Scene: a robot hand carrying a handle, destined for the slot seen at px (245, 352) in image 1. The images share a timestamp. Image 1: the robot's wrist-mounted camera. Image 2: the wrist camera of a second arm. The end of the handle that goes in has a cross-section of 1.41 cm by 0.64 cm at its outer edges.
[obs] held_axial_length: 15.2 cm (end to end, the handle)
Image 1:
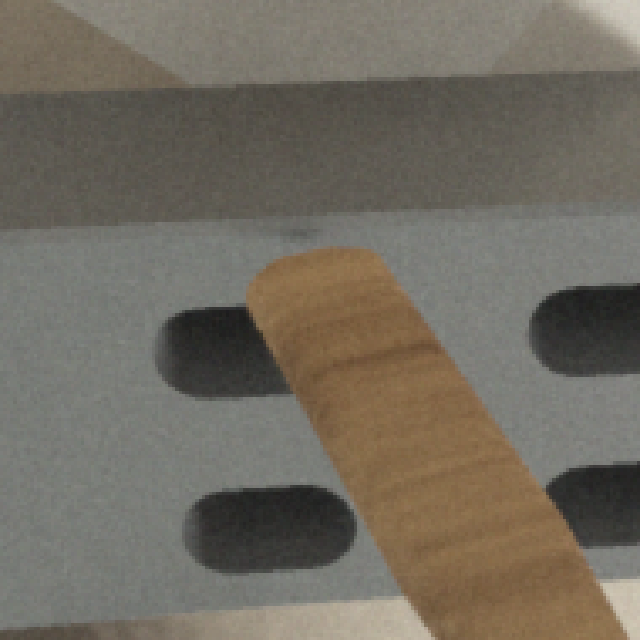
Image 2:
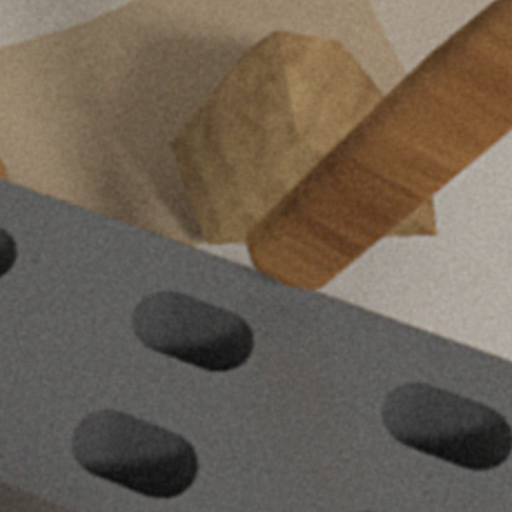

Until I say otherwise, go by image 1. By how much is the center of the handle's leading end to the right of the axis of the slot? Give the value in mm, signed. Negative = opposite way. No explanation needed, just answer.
4.0

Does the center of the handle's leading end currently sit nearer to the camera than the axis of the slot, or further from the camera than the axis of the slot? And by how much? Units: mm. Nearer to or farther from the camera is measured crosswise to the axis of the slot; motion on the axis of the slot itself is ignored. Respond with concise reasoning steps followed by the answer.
Image 1: leading end at (306, 268), slot at (245, 352)
Image 2: leading end at (275, 268), slot at (192, 330)
Let g be the gap along the axis, d the offset away from image 1's camera, and s the offset to the right in image 1
s ≈ 4.0 mm
In image 1 it looks -9.6 mm out along the axis: 0.51 g + 0.86 d - 0.02 s = -9.6
In image 2 it looks 11.2 mm out along the axis: 0.53 g - 0.72 d - 0.46 s = 11.2
Solving: g = 5.3 mm, d = -14.2 mm
Answer: 14.2 mm nearer

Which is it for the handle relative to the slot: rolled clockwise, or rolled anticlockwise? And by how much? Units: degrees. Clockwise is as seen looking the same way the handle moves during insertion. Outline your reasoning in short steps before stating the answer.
Across its leading end, its midline runs from (265, 278) to (347, 259)
Matched to the slot, that would run from (265, 277) to (347, 260)
So it's rolled about 1° anticlockwise
Answer: 1° anticlockwise

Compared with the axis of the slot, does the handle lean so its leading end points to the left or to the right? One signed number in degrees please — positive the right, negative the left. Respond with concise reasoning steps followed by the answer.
Leading end at (306, 268)
50 mm back along its center line: (463, 522)
If it were straight, that would be at (241, 556)
The difference has a component of 208.6 px to the right
At about 12.63 px/mm, that's 208.6 / 12.63 = 16.5 mm
Its back end leans asin(16.5 / 50) = 19° that way, so its leading end points to the left
Answer: -19

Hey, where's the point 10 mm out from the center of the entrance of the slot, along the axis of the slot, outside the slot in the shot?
(232, 400)

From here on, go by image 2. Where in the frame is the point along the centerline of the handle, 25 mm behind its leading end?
(355, 196)

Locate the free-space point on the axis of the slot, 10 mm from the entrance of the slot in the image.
(197, 295)

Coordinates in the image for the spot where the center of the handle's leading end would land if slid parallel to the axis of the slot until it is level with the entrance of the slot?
(271, 287)

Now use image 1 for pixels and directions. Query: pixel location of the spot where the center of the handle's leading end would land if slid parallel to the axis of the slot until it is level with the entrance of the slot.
(312, 245)

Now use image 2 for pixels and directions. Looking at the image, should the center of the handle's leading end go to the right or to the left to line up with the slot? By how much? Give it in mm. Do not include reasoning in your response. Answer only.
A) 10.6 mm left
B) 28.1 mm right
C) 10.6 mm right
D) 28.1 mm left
A

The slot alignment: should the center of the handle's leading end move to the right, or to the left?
left

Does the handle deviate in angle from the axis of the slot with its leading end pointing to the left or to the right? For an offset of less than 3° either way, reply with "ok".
left

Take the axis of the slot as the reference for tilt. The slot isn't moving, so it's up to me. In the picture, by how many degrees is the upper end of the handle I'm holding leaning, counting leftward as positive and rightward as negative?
-20°
